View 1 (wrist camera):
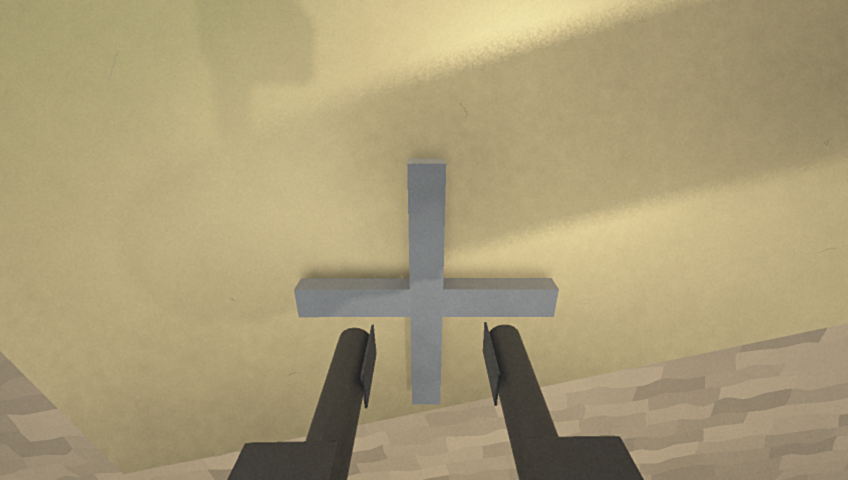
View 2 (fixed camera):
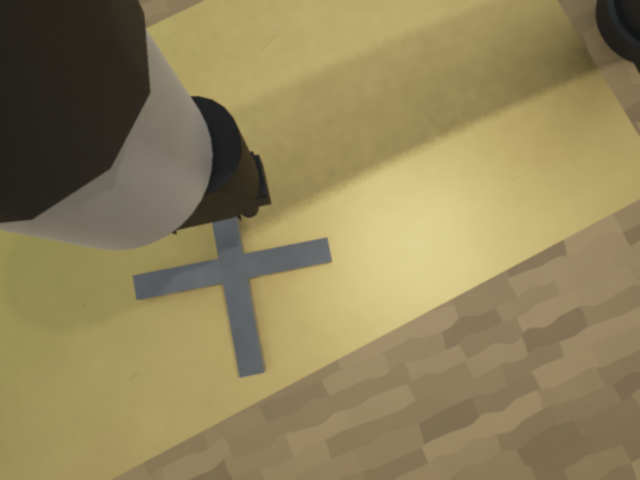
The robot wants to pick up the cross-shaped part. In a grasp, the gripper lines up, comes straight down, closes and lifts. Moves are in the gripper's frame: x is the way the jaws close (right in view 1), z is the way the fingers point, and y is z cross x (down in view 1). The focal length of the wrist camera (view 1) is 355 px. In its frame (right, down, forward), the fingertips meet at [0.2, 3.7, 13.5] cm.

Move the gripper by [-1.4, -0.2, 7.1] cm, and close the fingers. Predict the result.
A finger hits the cross-shaped part on the way in.
